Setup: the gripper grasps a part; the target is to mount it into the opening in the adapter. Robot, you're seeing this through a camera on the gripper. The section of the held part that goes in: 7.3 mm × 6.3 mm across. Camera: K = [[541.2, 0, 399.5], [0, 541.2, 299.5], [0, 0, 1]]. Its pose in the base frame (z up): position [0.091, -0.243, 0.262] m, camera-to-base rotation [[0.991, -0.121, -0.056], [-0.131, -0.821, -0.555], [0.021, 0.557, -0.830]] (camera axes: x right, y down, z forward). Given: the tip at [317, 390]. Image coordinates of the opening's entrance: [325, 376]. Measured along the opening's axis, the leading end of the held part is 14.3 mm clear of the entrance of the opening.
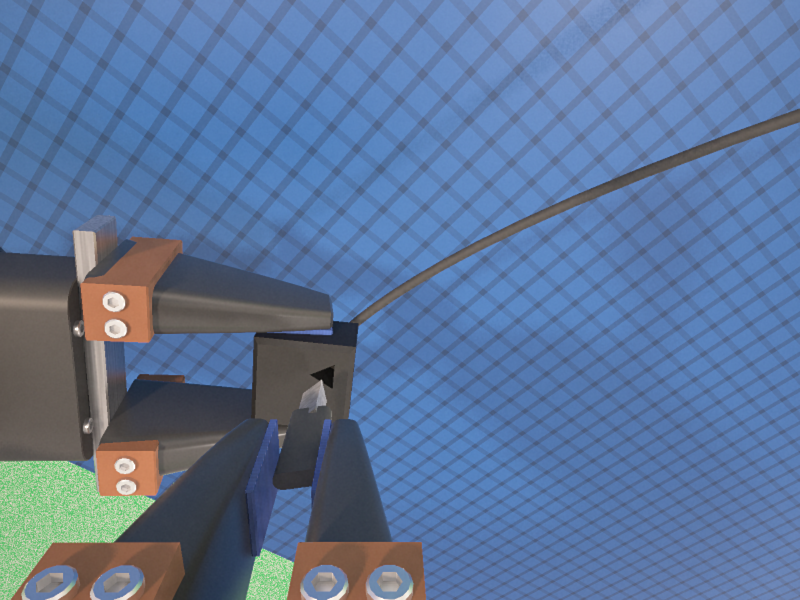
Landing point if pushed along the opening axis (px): [322, 367]
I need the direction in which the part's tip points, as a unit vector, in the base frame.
[-0.03, -0.22, -0.97]
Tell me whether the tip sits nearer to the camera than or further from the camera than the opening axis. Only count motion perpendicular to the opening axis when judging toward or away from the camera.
Nearer
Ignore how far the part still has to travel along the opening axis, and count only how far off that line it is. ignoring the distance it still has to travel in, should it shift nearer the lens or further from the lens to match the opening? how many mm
further from the lens, 2.8 mm
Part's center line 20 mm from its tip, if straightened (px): [308, 430]
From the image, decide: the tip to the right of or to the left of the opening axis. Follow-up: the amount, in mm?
1.5 mm left
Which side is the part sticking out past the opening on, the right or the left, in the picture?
left
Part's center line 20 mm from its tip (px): [308, 430]
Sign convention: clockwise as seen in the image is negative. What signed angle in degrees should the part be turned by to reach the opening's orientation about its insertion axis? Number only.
-15
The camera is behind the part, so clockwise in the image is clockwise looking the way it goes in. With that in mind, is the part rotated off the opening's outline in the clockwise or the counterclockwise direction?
It's rotated off in the counterclockwise direction.
